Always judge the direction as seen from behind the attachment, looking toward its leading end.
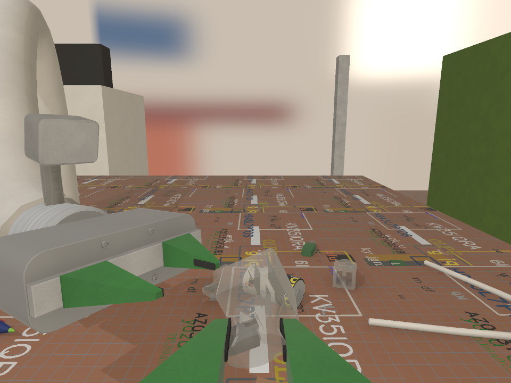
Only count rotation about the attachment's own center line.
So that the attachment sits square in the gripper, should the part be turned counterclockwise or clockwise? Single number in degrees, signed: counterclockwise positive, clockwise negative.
-25
